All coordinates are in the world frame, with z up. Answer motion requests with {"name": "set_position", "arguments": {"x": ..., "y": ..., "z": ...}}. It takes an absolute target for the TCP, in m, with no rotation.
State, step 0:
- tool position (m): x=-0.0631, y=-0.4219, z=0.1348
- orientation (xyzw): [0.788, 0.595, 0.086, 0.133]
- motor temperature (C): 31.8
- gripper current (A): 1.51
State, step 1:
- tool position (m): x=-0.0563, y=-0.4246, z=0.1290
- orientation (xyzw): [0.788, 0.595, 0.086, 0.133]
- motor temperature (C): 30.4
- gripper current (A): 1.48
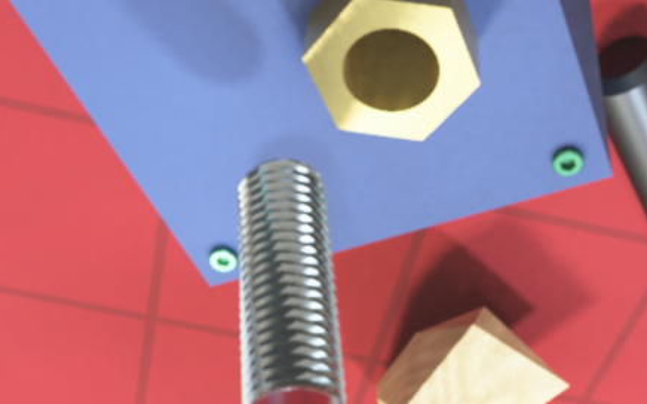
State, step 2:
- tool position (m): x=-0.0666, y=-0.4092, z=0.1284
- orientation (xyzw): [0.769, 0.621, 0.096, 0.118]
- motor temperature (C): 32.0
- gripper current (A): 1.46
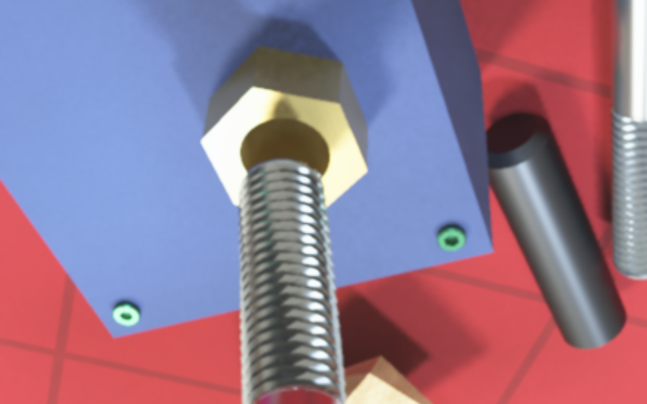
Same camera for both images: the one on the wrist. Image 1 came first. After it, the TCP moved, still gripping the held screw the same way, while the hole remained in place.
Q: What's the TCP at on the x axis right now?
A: -0.0666 m
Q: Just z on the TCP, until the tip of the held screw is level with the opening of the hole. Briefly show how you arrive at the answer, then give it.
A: Now at x=-0.0666, y=-0.4092, z=0.1284
Move by x=0.0000, y=0.0000, z=-0.0075
x: -0.0666 + 0.0000 = -0.0666
y: -0.4092 + 0.0000 = -0.4092
z: 0.1284 - 0.0075 = 0.1209
Answer: {"name": "set_position", "arguments": {"x": -0.0666, "y": -0.4092, "z": 0.1209}}
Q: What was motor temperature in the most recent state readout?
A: 32.0 C
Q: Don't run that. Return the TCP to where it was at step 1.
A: {"name": "set_position", "arguments": {"x": -0.0563, "y": -0.4246, "z": 0.1290}}
